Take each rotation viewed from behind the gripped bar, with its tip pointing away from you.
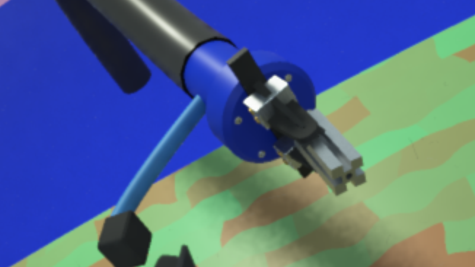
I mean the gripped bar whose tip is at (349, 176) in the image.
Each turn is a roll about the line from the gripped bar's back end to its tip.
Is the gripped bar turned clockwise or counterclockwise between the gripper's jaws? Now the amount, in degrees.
Counterclockwise, 15 degrees
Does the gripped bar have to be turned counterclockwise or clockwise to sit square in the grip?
Clockwise
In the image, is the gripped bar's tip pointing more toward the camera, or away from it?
Toward
